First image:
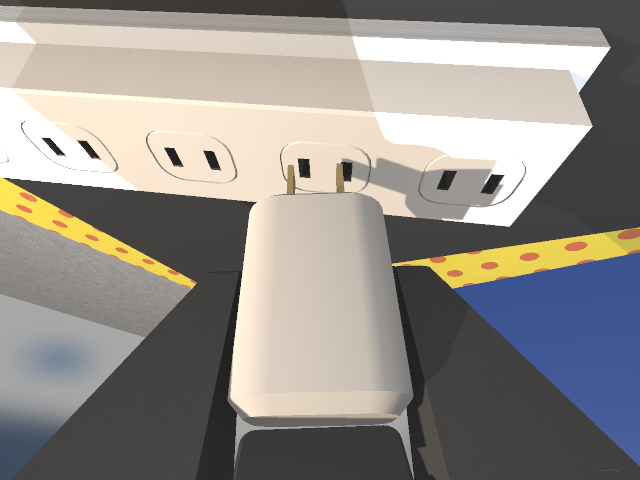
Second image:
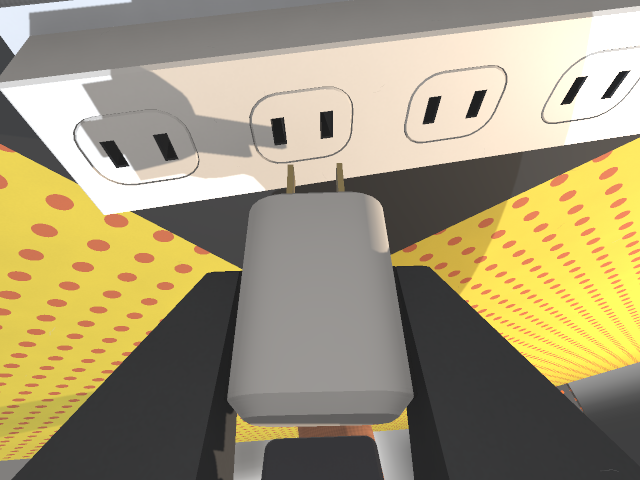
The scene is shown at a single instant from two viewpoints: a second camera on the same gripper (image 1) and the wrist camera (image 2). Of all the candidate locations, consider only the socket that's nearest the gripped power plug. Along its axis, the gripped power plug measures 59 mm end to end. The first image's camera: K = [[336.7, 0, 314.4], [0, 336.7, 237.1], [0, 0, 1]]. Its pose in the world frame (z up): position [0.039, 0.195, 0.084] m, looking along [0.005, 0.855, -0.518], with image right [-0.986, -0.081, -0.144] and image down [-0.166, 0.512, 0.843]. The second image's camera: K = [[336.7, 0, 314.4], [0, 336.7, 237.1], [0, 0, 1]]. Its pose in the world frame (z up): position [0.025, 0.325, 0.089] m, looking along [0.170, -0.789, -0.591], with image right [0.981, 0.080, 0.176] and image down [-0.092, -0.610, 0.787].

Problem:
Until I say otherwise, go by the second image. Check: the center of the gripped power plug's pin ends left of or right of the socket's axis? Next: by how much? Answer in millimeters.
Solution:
0 mm
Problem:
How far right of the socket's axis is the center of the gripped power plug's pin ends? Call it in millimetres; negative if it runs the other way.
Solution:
0
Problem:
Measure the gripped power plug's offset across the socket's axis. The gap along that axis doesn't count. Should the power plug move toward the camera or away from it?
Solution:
toward
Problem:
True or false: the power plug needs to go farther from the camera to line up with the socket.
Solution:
False
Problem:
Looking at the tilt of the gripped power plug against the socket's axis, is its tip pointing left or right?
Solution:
Right
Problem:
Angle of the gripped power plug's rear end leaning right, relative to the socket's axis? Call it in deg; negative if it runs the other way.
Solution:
-10
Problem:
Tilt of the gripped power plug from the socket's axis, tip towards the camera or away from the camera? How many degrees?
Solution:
1° towards
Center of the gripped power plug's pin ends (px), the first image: (315, 171)
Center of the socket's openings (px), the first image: (325, 170)
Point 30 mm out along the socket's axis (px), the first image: (310, 257)
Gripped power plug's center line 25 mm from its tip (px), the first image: (317, 250)
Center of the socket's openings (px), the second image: (302, 128)
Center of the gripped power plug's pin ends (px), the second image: (315, 171)
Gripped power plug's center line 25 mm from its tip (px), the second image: (317, 250)
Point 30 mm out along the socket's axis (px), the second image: (324, 213)
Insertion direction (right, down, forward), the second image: [-0.18, -0.79, 0.59]
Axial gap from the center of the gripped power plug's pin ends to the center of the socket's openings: 8 mm
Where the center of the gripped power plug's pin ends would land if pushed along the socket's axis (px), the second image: (310, 151)
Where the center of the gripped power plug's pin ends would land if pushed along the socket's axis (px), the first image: (319, 150)
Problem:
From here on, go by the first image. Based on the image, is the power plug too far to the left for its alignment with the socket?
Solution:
Yes
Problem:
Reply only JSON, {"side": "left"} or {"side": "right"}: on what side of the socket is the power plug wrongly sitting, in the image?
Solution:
{"side": "left"}
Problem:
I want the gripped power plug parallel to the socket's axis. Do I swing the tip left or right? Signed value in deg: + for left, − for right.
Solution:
-9
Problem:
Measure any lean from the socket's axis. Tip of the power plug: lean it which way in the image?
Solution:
Right
